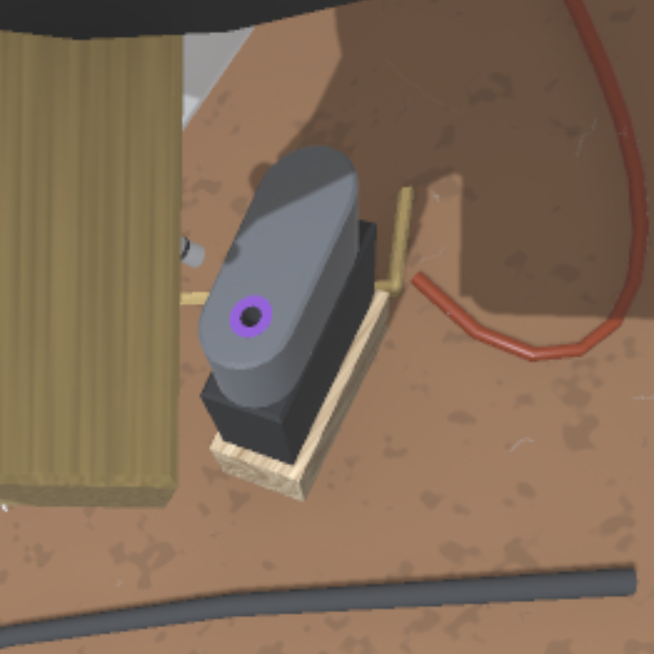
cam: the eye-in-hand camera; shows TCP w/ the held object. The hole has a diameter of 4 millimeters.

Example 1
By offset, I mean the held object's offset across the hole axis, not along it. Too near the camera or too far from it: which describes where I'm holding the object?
Too far from it.

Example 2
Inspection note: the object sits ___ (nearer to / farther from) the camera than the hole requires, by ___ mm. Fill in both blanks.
Farther from, 6.1 mm

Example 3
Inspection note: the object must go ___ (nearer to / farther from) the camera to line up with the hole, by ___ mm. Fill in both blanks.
Nearer to, 6.1 mm

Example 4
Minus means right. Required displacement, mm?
-5.4 mm

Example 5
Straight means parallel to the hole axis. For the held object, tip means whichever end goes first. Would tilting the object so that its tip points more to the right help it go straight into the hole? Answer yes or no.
no
